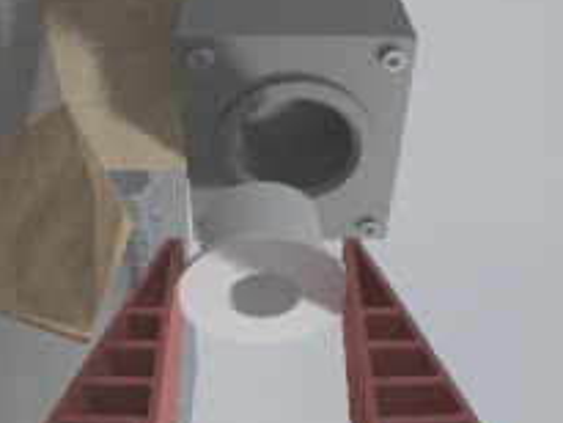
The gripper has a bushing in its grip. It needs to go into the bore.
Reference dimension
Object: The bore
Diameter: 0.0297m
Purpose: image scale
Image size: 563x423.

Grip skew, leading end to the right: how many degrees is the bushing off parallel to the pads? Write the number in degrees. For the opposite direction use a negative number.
-2
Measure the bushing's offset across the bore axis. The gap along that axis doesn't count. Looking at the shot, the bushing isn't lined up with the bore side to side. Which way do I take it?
Right
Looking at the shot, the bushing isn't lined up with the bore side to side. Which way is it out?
Left
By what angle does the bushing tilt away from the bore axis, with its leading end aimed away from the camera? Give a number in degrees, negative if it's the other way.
-3
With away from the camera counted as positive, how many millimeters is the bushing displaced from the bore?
11.1 mm
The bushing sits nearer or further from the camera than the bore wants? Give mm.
Further, 11.1 mm.
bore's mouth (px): (295, 151)
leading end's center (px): (260, 224)
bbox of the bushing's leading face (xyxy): [201, 181, 318, 261]
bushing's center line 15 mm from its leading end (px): (262, 271)
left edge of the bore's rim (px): (236, 154)
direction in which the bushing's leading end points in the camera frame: [-0.04, -0.75, 0.66]
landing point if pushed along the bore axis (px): (259, 186)
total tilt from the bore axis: 3 degrees
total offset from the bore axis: 0.0147 m
